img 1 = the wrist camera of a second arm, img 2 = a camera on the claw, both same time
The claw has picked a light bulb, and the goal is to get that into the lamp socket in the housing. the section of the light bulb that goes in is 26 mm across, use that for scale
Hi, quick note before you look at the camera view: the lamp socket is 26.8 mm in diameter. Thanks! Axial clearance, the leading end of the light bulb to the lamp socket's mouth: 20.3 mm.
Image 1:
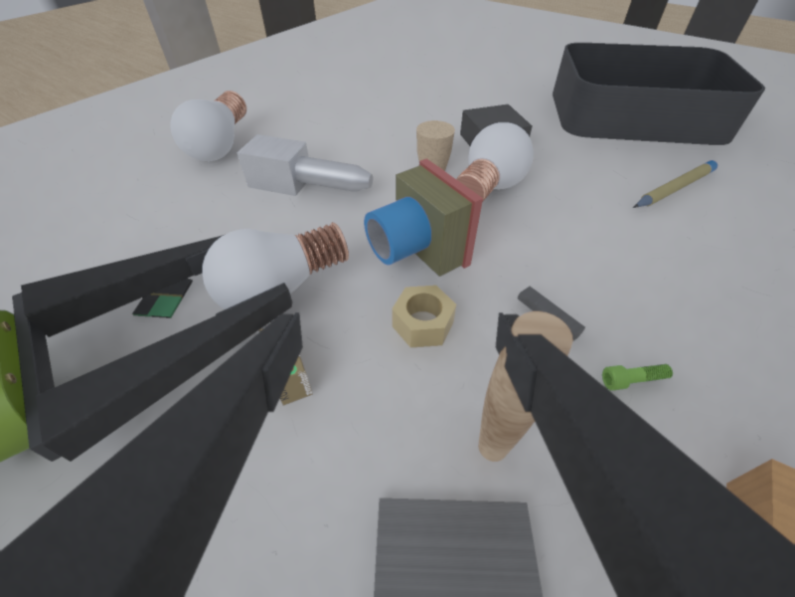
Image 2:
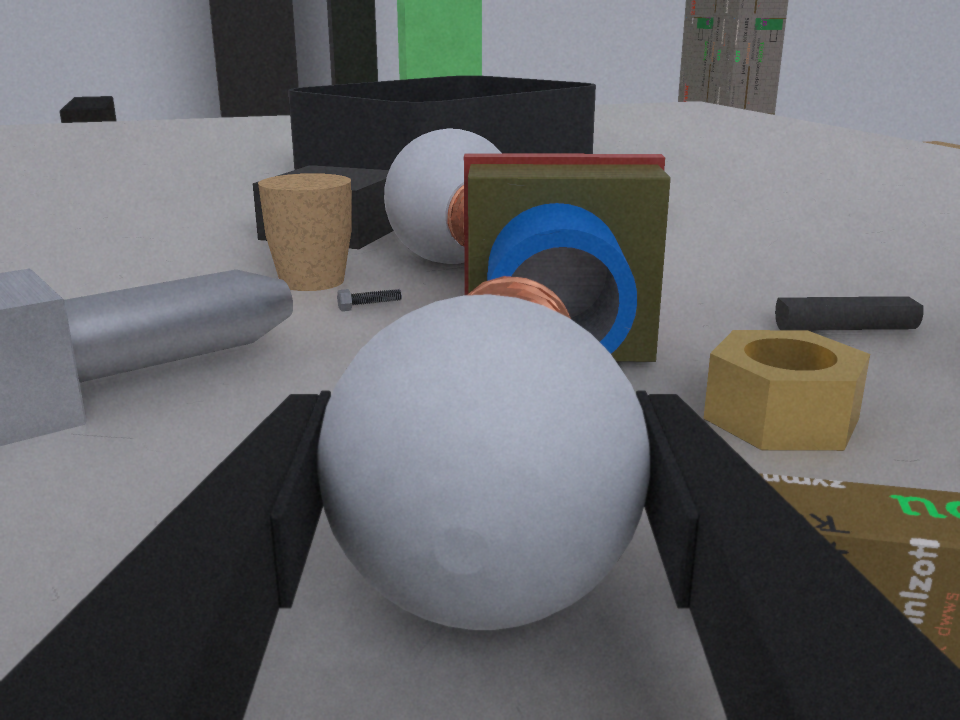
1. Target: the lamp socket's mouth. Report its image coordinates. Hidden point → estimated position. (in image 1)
x=378, y=239

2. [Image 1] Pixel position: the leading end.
x=340, y=241

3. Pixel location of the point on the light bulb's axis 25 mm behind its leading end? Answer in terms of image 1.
x=302, y=254

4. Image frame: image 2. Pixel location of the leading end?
x=513, y=332

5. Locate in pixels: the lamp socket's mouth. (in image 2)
x=561, y=303

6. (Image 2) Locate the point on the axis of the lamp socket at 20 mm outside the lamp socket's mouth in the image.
x=567, y=332

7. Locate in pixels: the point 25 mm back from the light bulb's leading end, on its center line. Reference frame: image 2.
x=502, y=378

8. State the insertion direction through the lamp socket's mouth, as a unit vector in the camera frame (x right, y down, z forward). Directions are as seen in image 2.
[0.02, -0.37, 0.93]

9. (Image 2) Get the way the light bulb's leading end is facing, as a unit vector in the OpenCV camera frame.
[0.12, -0.37, 0.92]

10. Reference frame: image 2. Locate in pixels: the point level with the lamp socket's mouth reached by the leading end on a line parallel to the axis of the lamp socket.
x=512, y=302

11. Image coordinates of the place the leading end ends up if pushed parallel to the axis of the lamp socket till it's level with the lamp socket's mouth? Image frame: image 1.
x=368, y=229

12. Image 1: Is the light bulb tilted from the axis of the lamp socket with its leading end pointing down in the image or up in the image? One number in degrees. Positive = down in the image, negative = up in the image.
+3.6

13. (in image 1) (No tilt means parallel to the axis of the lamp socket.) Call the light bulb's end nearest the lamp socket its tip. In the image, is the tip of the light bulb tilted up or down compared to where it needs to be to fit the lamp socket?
down

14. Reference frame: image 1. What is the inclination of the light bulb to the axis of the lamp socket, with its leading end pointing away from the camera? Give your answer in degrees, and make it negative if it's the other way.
-4.0

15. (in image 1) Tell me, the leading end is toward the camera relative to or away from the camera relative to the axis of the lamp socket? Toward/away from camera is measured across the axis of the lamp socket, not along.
away

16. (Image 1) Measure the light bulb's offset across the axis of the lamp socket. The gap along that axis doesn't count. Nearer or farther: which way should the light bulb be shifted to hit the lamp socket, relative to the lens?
Nearer

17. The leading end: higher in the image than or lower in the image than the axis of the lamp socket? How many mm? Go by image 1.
7.8 mm higher

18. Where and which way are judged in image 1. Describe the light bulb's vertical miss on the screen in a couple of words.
Too far up
